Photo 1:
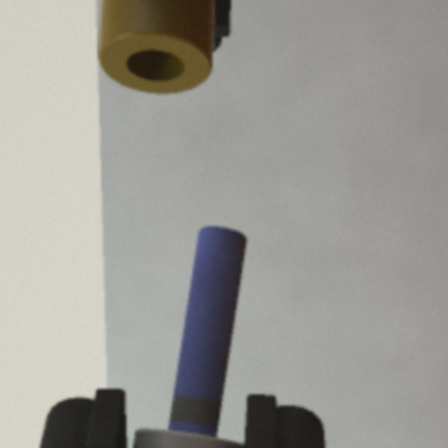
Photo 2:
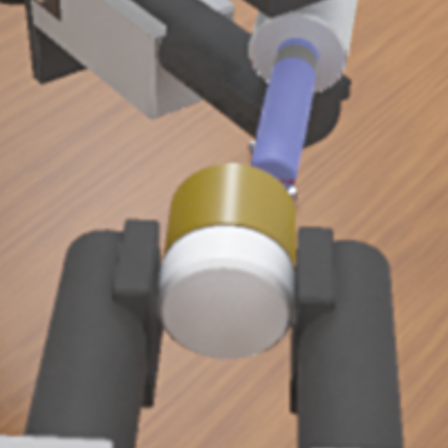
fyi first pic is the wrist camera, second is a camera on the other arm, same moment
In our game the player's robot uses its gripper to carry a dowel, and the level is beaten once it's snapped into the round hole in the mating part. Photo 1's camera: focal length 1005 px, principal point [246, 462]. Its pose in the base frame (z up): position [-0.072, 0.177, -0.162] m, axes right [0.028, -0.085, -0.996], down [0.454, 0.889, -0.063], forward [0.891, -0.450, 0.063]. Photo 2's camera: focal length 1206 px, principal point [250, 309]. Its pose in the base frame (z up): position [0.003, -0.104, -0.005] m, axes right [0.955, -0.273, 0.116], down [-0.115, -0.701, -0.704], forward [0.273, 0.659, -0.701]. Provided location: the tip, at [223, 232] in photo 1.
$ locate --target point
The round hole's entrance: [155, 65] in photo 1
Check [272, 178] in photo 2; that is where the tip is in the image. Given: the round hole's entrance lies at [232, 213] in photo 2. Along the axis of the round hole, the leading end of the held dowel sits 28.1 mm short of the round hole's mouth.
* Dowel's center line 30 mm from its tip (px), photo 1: [198, 396]
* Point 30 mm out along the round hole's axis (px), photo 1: [147, 226]
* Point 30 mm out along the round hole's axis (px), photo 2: [240, 110]
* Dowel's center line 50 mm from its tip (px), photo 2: [305, 19]
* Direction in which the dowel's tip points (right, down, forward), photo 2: [-0.15, 0.74, -0.65]
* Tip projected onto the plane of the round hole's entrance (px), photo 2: [268, 277]
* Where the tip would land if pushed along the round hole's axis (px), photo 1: [228, 87]

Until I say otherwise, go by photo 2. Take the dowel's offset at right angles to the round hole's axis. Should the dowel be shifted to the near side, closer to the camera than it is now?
Yes

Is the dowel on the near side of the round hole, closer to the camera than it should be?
No

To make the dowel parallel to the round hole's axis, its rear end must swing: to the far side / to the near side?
Far side

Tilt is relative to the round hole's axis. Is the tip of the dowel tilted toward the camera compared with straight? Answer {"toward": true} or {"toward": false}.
{"toward": false}

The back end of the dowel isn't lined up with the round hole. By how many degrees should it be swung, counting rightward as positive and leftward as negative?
-6°

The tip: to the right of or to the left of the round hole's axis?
Right

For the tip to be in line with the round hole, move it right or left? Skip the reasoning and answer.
Left
